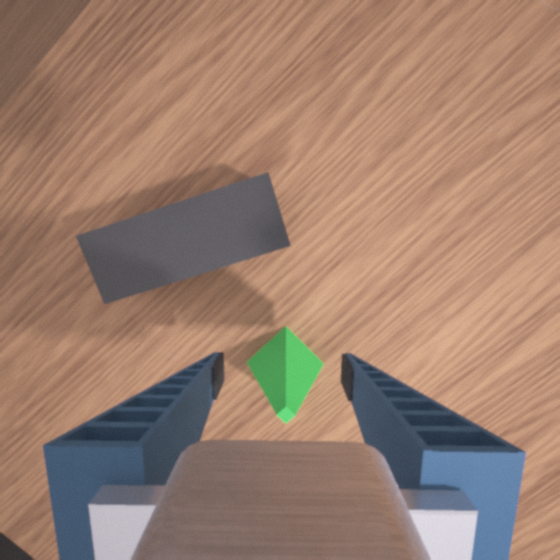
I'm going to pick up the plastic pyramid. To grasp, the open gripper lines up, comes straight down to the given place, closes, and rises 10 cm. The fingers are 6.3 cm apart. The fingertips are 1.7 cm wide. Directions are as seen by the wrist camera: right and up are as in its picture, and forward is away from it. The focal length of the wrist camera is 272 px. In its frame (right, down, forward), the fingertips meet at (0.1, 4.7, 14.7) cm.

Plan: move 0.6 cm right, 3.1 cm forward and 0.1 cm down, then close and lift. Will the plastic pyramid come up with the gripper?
No
